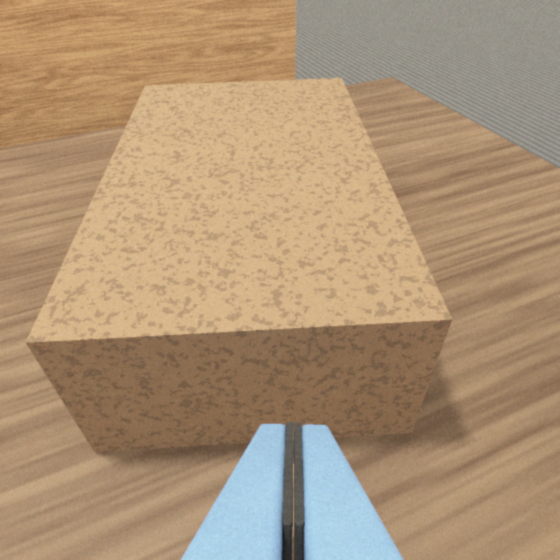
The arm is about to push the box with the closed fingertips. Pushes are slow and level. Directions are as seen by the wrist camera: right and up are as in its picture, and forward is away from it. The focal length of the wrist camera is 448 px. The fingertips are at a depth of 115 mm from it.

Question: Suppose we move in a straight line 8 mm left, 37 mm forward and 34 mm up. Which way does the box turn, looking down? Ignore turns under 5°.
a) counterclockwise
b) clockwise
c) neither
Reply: c

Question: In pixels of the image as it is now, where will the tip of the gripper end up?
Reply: (267, 298)

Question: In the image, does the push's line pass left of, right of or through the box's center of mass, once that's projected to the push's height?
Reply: Through it

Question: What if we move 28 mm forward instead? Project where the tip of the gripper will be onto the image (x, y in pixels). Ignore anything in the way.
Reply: (291, 405)

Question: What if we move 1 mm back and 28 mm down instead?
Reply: (293, 546)

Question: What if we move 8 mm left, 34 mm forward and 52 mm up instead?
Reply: (267, 244)

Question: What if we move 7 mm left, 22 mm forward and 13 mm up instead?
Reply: (269, 369)

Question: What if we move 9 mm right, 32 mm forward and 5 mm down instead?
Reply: (318, 416)

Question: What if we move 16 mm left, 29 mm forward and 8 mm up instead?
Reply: (241, 381)

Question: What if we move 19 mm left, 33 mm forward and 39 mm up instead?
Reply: (231, 282)
